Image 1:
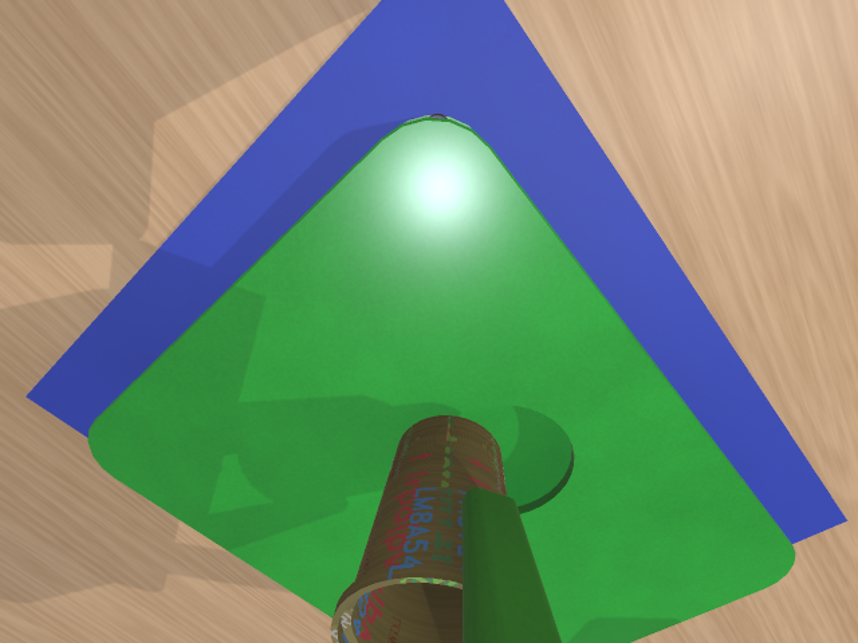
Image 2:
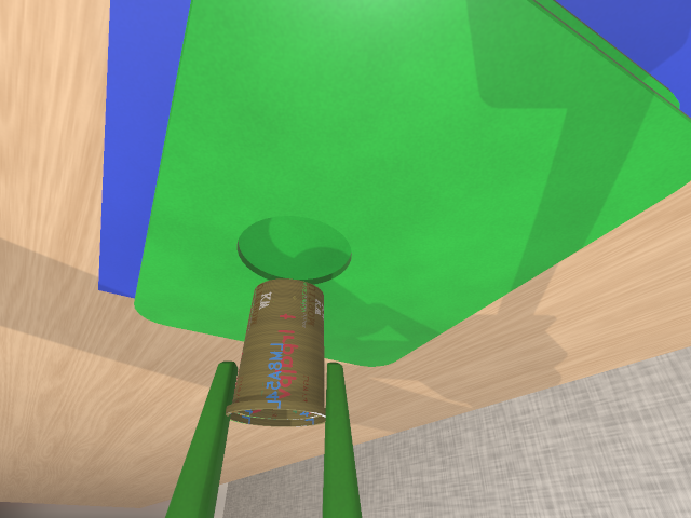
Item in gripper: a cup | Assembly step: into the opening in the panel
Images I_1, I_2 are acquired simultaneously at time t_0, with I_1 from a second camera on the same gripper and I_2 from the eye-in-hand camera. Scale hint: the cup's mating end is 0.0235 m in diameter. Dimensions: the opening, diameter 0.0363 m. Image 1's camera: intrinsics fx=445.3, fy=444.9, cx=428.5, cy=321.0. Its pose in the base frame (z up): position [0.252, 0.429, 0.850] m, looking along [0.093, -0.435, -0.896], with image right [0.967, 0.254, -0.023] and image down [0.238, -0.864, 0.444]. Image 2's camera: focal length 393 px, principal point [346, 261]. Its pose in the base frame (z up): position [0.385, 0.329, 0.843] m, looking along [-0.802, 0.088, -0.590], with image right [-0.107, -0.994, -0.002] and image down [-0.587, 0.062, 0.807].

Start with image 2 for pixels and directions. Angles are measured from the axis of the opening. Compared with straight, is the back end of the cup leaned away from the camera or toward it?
Away from the camera
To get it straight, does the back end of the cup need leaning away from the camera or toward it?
Toward the camera
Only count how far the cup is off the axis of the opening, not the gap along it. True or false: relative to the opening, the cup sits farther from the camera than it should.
True
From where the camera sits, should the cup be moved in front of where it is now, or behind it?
in front
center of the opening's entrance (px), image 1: [498, 465]
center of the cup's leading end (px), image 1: [448, 458]
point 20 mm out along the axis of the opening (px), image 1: [510, 537]
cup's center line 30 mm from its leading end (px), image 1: [437, 585]
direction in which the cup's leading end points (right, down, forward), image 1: [0.10, -0.41, 0.91]
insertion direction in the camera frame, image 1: [0.02, -0.44, 0.90]
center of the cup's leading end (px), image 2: [289, 295]
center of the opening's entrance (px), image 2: [295, 254]
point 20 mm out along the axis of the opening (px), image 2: [289, 309]
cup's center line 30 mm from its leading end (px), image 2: [281, 385]
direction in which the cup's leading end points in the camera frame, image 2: [0.01, -0.86, 0.52]
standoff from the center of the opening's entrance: 6.4 mm
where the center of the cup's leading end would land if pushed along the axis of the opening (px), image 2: [290, 279]
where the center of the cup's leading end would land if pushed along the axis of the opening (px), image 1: [448, 439]
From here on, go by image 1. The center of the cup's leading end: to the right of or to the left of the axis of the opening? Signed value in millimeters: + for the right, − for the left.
-11.4
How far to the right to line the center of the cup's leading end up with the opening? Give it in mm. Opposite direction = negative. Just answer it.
+11.4
